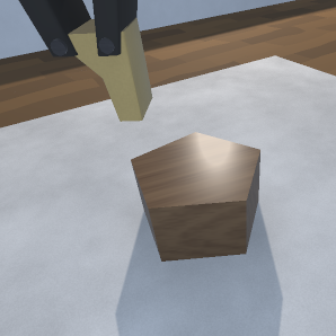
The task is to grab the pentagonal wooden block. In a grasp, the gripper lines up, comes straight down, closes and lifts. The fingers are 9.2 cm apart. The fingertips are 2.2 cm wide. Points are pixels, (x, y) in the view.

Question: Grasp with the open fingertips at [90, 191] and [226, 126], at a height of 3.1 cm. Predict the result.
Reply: It's held firmly, and lifts cleanly.
